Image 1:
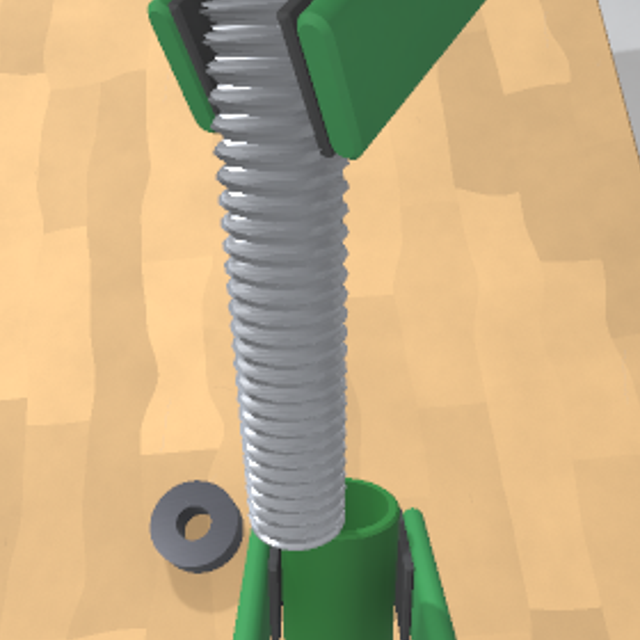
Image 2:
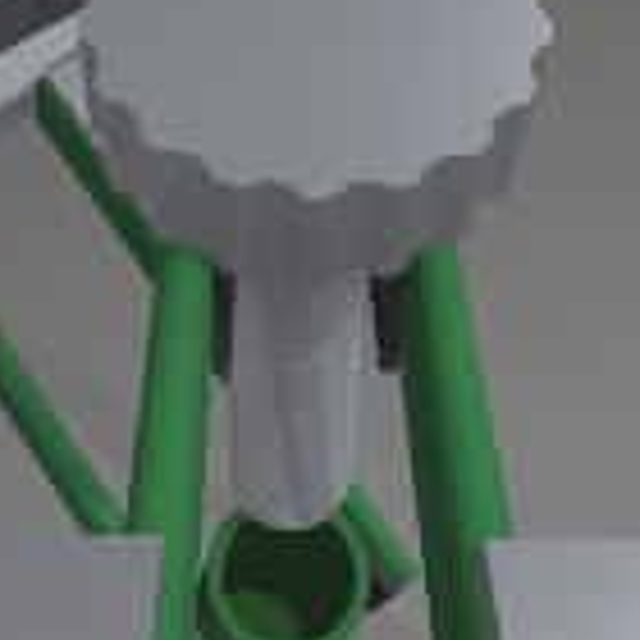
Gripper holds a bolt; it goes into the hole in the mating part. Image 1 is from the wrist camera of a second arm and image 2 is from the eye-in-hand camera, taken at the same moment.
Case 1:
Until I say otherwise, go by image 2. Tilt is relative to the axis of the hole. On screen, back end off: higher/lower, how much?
Higher, 8°
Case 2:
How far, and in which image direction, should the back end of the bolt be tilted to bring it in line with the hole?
5° to the right
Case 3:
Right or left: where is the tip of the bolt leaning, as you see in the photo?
right
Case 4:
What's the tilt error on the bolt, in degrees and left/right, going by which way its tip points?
5° right
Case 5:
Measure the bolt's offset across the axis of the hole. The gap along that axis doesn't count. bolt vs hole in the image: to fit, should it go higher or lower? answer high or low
low
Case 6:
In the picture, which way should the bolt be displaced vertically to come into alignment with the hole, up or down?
Down
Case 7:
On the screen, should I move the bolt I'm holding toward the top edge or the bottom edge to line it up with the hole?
bottom
